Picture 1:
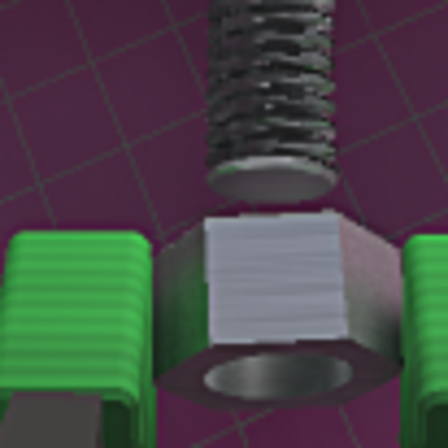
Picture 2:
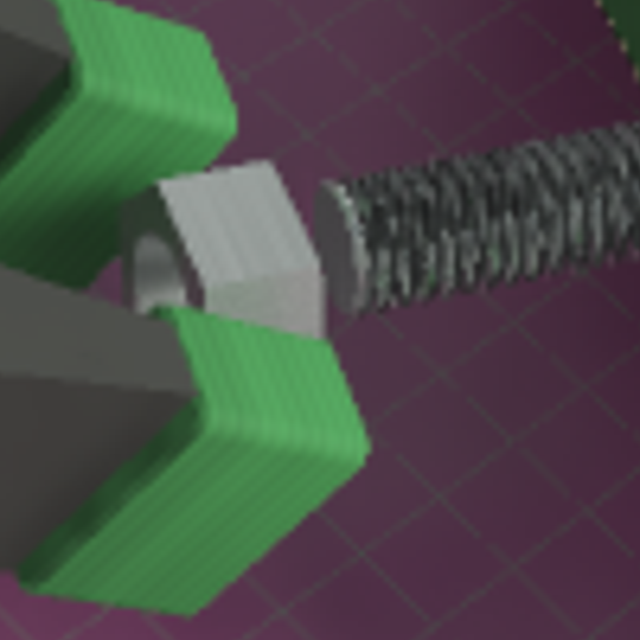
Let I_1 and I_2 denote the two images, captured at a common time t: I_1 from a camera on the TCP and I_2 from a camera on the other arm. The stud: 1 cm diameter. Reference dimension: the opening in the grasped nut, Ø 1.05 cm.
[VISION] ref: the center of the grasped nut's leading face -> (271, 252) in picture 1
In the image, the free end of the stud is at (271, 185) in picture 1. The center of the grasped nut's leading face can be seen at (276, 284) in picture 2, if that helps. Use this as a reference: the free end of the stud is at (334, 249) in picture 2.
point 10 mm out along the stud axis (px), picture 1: (272, 332)
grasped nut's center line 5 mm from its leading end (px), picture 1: (276, 324)
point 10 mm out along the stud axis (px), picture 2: (196, 276)
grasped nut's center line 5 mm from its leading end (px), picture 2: (209, 297)
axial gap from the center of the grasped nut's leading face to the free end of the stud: 4.0 mm
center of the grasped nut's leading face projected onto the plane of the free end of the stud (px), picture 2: (330, 273)
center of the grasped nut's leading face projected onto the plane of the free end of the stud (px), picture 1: (271, 196)

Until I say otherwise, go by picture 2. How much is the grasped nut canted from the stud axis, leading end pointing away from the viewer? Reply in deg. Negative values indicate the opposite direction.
6

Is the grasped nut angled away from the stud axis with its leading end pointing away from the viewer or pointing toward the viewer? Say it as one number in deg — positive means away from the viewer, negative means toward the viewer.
6

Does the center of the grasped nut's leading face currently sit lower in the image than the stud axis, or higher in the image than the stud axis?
lower

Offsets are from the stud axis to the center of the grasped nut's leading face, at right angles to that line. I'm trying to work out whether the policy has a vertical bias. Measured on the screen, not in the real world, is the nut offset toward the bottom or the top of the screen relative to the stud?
Bottom

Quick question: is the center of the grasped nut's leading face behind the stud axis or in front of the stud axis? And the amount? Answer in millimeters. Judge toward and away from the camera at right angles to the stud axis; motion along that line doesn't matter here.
behind, 2.3 mm

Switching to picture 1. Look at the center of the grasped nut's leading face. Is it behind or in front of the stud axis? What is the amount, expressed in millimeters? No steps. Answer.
behind, 2.8 mm

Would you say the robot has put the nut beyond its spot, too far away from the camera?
Yes
